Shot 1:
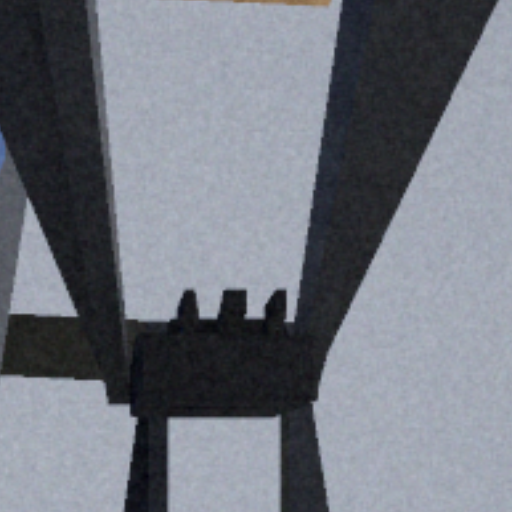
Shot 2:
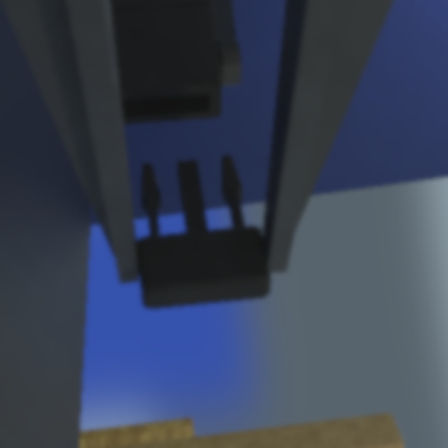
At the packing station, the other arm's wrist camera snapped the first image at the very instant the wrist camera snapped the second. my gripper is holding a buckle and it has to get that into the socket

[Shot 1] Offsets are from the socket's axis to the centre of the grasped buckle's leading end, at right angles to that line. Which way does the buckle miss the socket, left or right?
right

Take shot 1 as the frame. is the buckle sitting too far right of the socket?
yes

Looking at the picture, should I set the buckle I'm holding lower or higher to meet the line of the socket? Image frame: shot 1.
lower

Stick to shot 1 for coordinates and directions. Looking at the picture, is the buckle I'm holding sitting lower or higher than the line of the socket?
higher

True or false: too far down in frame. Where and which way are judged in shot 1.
False

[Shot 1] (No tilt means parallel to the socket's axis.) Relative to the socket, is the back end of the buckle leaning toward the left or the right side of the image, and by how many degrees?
Toward the right side, 2.2 degrees

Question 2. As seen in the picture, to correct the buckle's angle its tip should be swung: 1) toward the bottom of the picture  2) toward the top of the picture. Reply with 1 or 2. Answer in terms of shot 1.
1

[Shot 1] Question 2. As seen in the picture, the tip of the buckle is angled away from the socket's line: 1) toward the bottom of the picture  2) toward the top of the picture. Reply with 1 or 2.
2

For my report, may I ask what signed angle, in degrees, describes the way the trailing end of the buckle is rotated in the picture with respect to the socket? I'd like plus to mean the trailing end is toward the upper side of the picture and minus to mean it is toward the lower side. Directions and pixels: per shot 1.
-8.0°
